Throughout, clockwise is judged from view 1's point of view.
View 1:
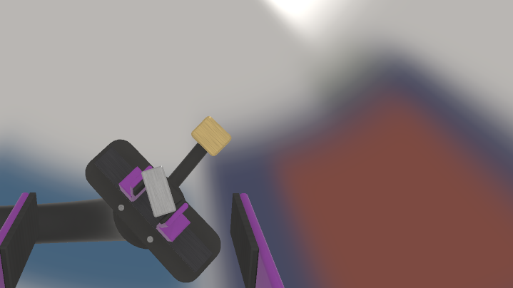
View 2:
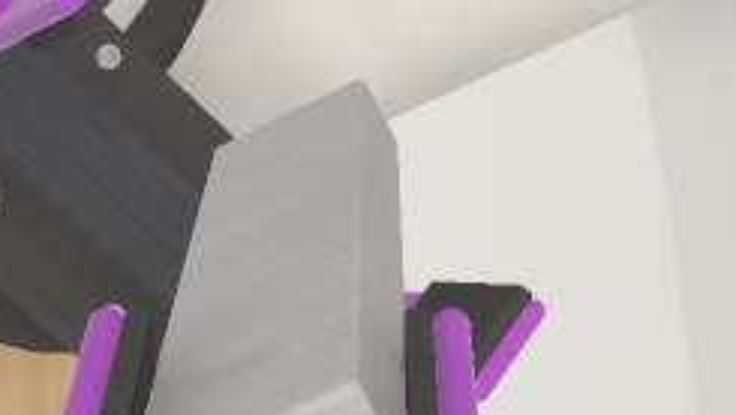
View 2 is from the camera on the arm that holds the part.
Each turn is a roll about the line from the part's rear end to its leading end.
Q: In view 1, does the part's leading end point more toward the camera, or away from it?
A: Toward
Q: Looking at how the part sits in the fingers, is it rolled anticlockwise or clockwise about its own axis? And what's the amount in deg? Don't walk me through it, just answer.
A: 27° clockwise
